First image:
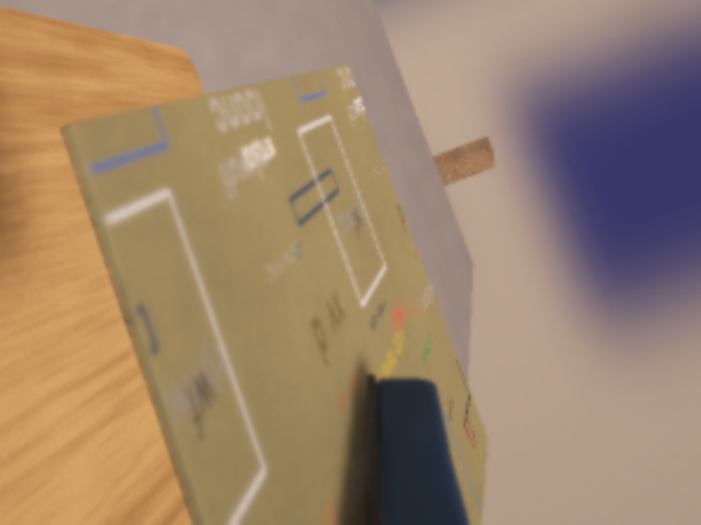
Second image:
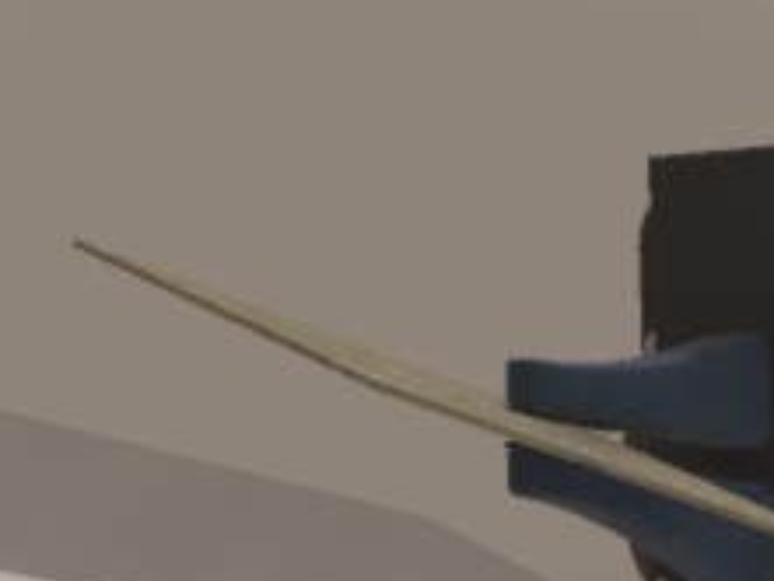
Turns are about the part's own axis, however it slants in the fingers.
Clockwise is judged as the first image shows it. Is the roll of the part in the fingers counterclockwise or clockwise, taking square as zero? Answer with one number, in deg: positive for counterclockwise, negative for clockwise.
21
